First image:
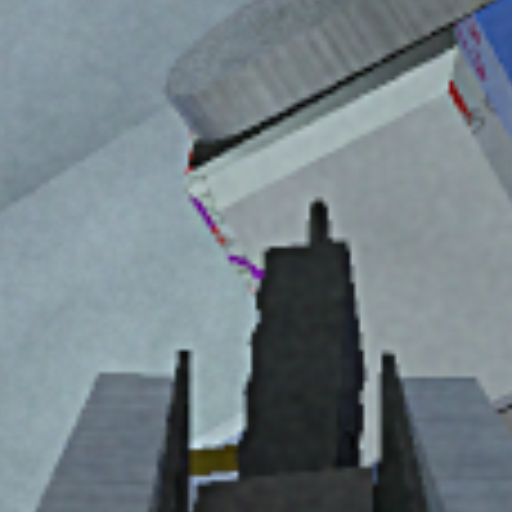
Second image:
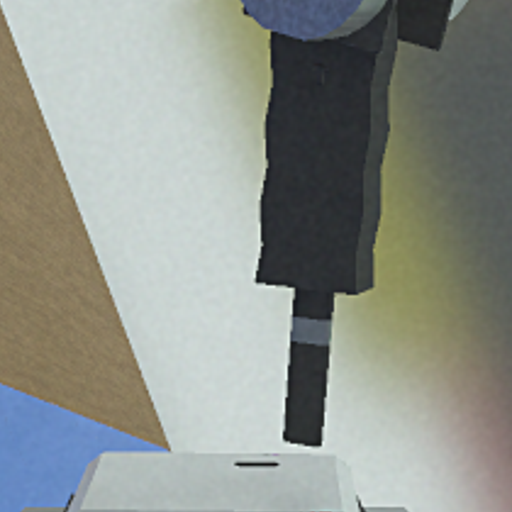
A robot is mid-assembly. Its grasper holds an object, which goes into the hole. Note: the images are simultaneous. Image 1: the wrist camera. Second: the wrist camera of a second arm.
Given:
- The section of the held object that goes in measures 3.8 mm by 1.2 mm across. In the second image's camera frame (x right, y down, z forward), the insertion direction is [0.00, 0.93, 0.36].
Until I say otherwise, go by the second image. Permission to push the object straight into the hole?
Not yet. Tilt the object's tail end 3° left, pivoting on its tip. Turn it 22° counterclockwise, as seen from its tail end. Shift the object 4 mm left and 3 mm farther from the camera. Then slide it straight in.
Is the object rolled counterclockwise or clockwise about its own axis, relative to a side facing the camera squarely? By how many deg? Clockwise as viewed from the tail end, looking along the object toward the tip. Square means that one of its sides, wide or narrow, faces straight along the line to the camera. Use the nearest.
Can't tell exactly from this view: somewhere between 24° clockwise and 4° counterclockwise. A closer look or another angle would help.
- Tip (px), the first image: x=321, y=224
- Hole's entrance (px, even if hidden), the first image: x=318, y=272
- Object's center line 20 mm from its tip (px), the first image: x=311, y=349
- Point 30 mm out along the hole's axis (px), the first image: x=316, y=492
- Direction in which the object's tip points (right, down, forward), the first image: [0.05, -0.46, 0.89]
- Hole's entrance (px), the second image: x=256, y=464
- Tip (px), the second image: x=302, y=443
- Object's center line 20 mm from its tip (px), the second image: x=319, y=223
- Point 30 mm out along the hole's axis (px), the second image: x=260, y=136
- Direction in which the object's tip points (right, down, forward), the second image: [-0.05, 0.93, 0.36]
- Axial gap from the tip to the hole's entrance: 3 mm
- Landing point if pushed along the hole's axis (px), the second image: x=301, y=472
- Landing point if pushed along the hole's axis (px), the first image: x=321, y=207
